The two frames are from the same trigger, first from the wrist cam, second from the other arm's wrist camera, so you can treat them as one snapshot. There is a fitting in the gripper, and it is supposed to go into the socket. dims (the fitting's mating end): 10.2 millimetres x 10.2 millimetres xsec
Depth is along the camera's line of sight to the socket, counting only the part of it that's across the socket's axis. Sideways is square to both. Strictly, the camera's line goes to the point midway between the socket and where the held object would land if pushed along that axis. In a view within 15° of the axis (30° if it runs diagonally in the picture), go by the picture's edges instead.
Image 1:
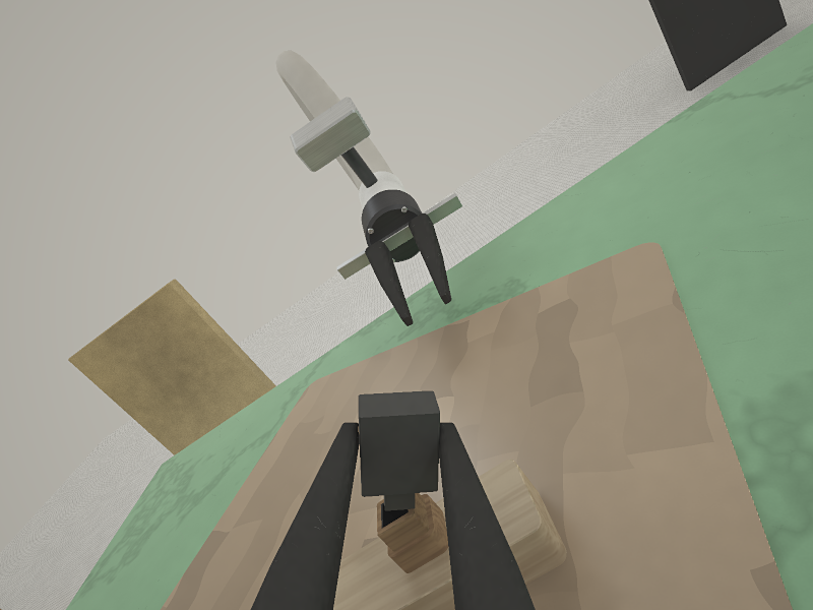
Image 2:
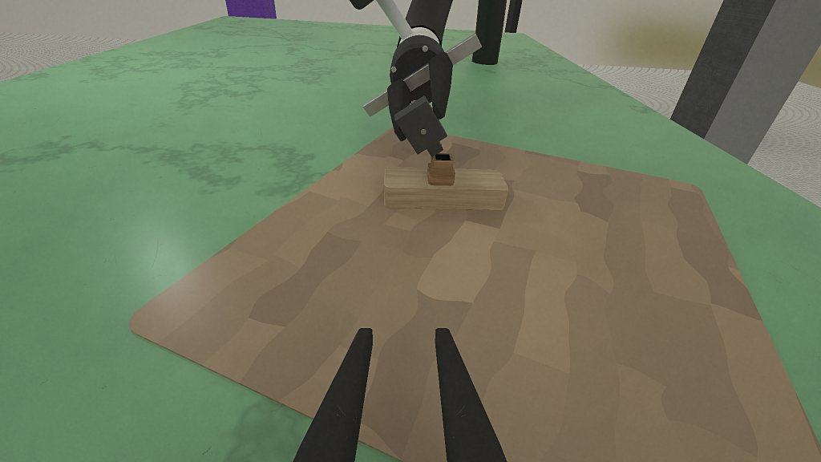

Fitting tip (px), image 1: [398, 499]
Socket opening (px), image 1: [394, 508]
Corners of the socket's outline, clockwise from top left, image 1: [381, 504], [405, 490], [407, 511], [382, 527]
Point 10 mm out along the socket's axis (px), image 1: [377, 490]
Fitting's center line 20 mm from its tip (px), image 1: [398, 450]
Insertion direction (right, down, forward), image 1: [0.57, 0.76, 0.32]
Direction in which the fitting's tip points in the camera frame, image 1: [0.00, 0.94, 0.33]
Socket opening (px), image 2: [442, 157]
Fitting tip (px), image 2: [436, 150]
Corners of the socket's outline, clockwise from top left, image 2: [434, 153], [448, 154], [450, 160], [436, 159]
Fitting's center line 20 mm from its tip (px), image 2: [423, 129]
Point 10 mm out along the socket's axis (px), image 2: [444, 144]
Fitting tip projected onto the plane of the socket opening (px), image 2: [436, 155]
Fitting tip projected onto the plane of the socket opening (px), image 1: [404, 506]

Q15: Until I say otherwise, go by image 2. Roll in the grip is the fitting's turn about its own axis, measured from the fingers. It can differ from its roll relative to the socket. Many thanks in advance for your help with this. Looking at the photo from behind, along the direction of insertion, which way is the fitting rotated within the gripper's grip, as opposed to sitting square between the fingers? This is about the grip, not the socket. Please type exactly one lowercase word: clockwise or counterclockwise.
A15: counterclockwise

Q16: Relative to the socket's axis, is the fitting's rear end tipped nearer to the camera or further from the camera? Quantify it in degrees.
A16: 6° nearer

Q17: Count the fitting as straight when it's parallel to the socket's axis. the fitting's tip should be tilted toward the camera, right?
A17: yes

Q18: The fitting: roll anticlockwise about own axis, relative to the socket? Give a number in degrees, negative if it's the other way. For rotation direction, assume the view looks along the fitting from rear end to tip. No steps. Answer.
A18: 2

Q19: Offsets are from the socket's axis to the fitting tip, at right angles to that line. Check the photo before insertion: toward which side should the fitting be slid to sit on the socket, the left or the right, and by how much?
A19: The right, 4.7 mm

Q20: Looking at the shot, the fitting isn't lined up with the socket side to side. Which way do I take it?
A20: Right

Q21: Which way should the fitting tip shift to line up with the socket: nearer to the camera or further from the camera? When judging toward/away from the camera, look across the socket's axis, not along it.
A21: Nearer

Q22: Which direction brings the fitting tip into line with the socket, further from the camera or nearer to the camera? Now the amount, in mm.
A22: 1.4 mm nearer

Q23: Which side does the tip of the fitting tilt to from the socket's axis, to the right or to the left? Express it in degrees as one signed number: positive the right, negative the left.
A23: 34

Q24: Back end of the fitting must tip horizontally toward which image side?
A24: Right
